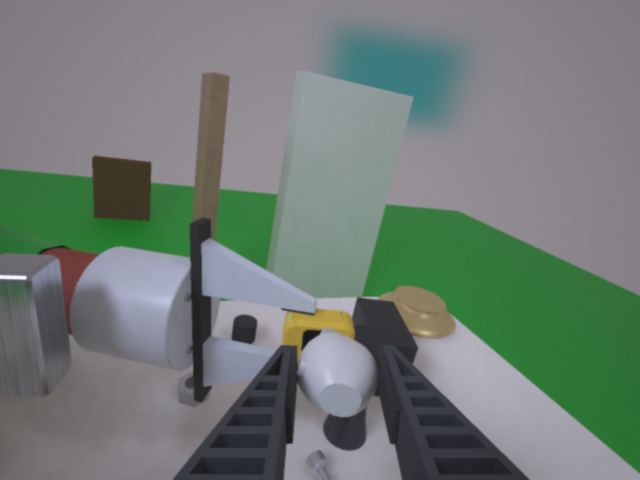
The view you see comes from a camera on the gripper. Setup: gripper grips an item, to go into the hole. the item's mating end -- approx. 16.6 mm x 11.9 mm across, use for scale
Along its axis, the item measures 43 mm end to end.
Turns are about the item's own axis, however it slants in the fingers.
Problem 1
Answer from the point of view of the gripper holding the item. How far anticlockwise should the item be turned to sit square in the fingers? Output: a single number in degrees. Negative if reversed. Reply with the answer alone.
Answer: 25

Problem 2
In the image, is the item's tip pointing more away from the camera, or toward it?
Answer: Away
